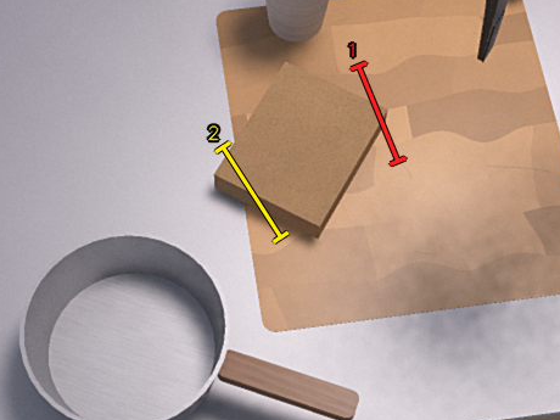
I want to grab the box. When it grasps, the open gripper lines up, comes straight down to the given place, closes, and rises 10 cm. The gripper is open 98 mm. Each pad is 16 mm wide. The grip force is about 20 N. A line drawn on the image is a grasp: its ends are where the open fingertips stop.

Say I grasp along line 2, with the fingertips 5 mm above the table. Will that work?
No.
